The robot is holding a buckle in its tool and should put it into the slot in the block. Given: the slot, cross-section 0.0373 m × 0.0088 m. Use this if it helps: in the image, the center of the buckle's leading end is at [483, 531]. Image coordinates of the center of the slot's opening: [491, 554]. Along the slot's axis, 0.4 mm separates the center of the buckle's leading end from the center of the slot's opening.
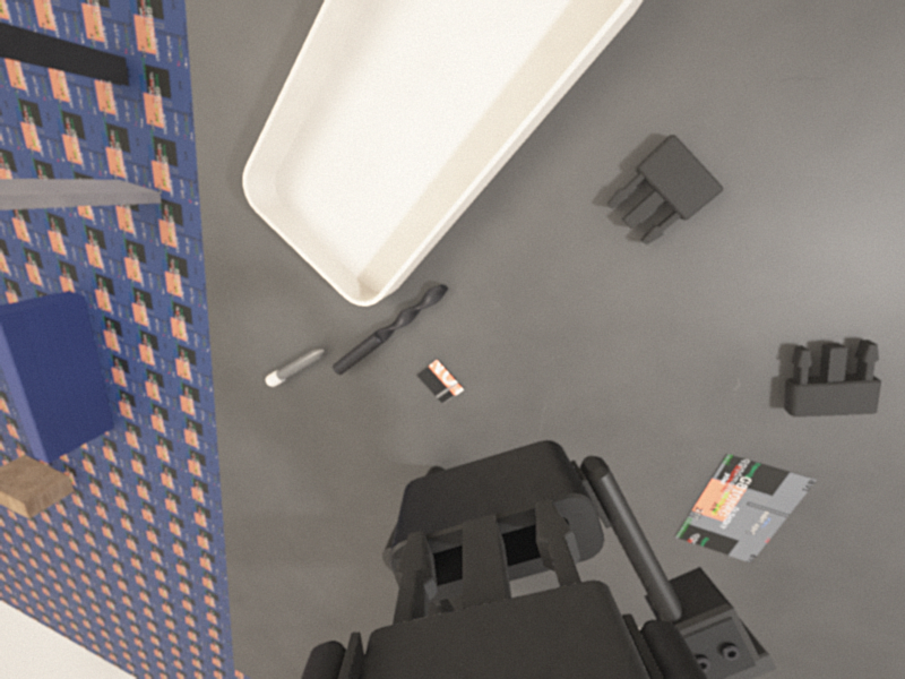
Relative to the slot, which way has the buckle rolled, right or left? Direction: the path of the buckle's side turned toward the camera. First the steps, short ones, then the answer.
Across its leading end, its midline runs from [413, 548] to [555, 514]
Matched to the slot, that would run from [414, 550] to [554, 511]
So it's rolled about 2° right
Final answer: Right
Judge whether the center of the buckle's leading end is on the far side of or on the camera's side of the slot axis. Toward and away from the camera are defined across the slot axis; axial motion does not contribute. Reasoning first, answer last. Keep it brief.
Leading end at [483, 531], slot at [491, 554]
Gap along the axis ≈ 0.4 mm
Pushed straight in, it lands at [483, 530]
Its miss has a component of 24.5 px towards the camera
Scale that way ≈ 3.81 px/mm
Offset = 24.5 / 3.81 = 6.4 mm
Final answer: Camera's side
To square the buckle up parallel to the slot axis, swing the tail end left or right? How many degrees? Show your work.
Leading end at [483, 531]
20 mm back along its center line: [490, 616]
If it were straight, that would be at [491, 616]
The difference has a component of 1.5 px left
At about 5.89 px/mm, that's 1.5 / 5.89 = 0.3 mm
Its tail end leans asin(0.3 / 20) = 1° that way, so its leading end points right
Final answer: 1° right
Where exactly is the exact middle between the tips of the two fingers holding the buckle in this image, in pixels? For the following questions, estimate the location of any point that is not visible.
[492, 648]
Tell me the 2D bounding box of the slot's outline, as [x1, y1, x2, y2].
[407, 515, 576, 590]
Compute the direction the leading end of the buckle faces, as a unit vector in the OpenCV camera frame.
[0.02, -0.22, 0.98]
